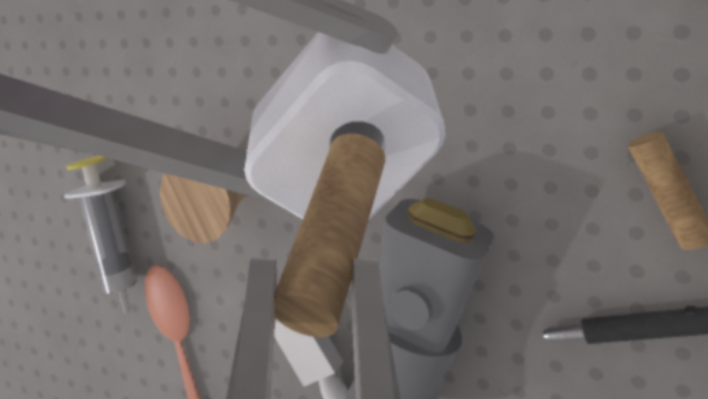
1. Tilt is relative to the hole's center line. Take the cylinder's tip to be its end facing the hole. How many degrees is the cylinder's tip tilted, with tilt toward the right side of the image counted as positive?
18°
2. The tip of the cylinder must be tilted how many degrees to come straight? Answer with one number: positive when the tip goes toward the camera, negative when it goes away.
-10°
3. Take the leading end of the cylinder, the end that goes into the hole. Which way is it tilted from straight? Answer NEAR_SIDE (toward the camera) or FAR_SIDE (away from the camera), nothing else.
NEAR_SIDE
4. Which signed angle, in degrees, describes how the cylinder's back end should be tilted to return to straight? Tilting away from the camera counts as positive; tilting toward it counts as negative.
-10°
